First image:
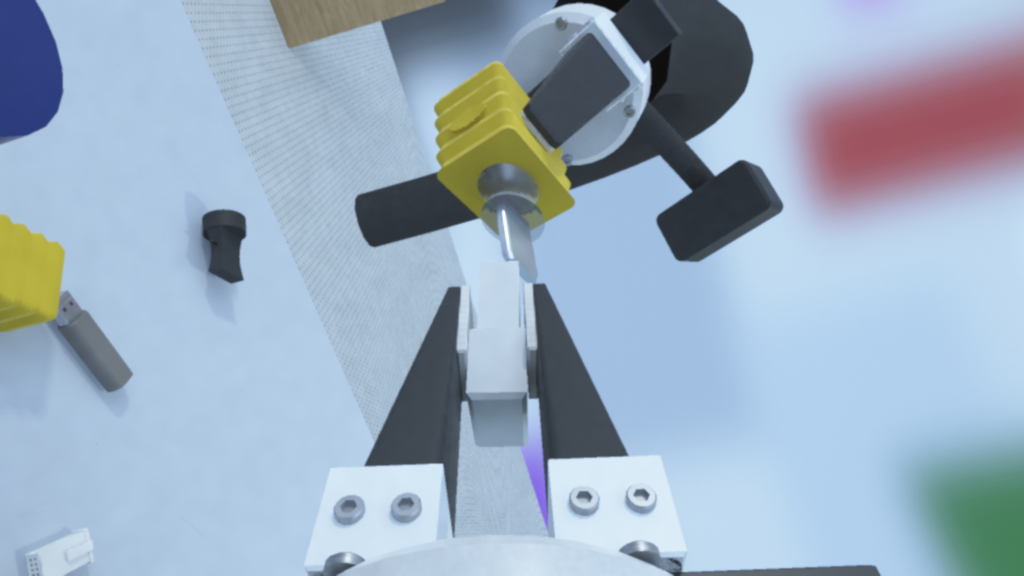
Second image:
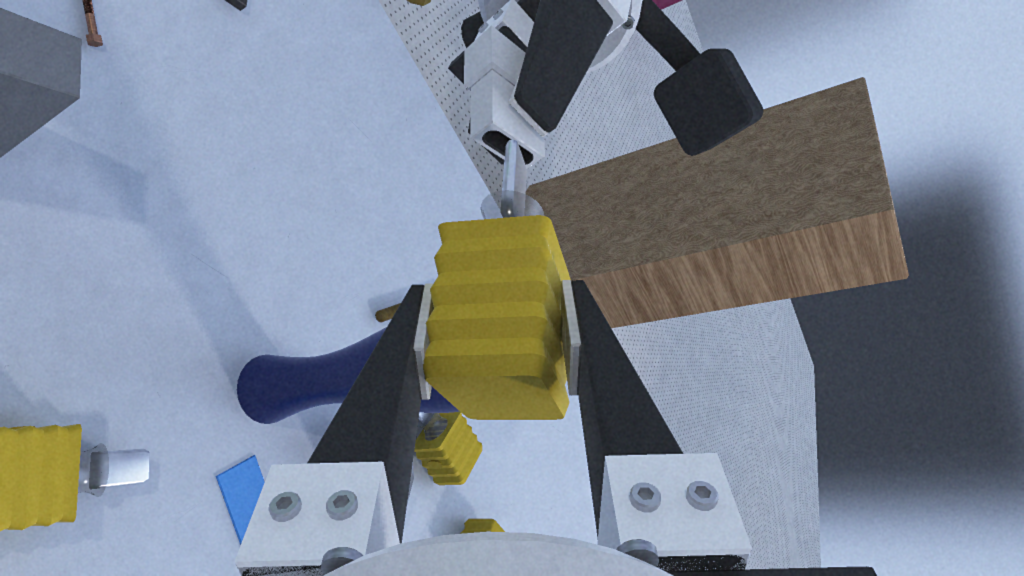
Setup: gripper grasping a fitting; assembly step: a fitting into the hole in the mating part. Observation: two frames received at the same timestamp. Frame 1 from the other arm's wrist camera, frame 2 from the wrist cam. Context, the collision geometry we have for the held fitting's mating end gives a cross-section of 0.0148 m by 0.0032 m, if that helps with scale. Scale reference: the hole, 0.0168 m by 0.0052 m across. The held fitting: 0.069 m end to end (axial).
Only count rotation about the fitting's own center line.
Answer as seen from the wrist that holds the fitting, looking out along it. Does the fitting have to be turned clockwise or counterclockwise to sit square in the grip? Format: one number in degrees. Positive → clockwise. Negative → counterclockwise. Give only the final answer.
13
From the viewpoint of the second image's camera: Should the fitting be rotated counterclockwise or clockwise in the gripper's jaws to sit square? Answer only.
Clockwise
